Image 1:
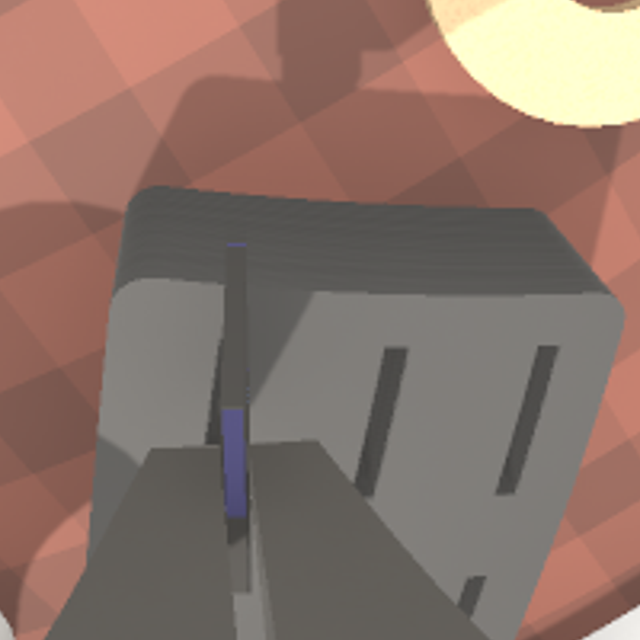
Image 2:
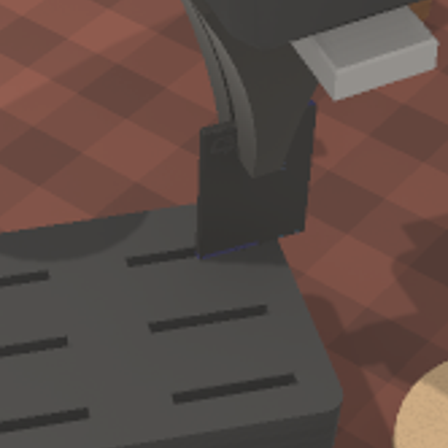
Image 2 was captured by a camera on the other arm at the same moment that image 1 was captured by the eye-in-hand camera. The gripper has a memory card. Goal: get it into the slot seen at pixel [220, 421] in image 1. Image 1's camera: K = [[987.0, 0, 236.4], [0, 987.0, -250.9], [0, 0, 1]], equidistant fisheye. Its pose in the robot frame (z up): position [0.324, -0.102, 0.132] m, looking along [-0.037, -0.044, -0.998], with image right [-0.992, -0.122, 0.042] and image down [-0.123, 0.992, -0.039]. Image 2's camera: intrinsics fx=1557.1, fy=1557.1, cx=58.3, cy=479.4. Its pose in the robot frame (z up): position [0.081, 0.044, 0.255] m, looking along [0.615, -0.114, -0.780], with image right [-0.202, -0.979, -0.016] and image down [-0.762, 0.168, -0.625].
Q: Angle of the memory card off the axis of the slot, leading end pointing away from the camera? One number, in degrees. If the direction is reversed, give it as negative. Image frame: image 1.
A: 0
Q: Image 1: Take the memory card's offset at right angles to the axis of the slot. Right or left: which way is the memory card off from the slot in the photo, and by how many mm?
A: Right, 2.8 mm
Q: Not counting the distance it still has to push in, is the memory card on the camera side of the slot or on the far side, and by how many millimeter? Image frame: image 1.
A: On the camera side, 13.7 mm.
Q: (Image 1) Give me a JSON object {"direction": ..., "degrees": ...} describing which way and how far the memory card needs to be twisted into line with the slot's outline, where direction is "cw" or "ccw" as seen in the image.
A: {"direction": "cw", "degrees": 8}
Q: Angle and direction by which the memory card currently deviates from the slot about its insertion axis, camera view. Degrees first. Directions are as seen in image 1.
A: 8° counterclockwise
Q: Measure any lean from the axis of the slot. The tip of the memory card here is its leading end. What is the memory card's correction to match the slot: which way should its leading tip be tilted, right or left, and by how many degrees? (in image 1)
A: Left, 3 degrees
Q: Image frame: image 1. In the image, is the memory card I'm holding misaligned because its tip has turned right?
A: Yes
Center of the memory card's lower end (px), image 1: (238, 330)
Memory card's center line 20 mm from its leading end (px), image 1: (237, 431)
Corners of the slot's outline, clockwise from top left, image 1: (221, 339), (245, 341), (220, 494), (198, 492)
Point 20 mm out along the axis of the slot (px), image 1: (226, 527)
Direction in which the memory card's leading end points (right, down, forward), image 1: [0.01, 0.03, 1.00]
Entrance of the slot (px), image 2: (184, 252)
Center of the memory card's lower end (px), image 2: (250, 243)
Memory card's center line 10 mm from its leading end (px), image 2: (252, 205)
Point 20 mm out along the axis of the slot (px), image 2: (189, 178)
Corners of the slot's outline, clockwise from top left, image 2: (125, 257), (240, 239), (243, 248), (128, 266)
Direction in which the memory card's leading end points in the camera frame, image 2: [0.04, 0.66, 0.75]
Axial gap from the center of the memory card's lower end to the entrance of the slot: 0.2 mm
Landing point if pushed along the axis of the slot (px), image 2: (250, 244)
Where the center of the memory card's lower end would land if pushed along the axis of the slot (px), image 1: (238, 329)
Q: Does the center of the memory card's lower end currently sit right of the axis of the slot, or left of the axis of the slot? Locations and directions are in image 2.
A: Right
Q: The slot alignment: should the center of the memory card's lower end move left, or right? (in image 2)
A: Left
